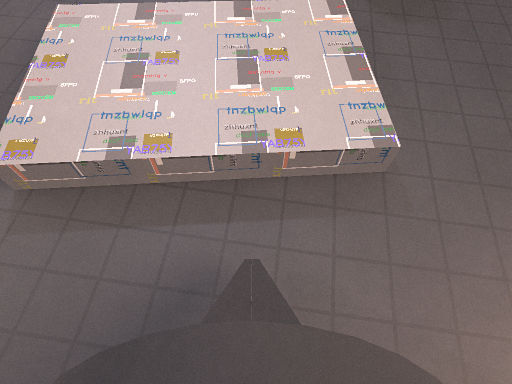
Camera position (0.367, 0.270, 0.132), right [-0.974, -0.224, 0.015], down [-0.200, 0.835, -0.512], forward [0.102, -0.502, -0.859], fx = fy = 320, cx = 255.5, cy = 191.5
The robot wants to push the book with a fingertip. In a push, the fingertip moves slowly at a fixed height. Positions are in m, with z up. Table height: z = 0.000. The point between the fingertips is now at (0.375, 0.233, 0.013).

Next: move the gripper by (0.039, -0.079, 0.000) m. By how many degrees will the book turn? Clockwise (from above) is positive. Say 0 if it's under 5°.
0

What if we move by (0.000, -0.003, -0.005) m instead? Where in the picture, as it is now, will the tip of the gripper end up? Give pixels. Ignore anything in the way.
(253, 260)

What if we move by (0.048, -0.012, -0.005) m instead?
(148, 215)
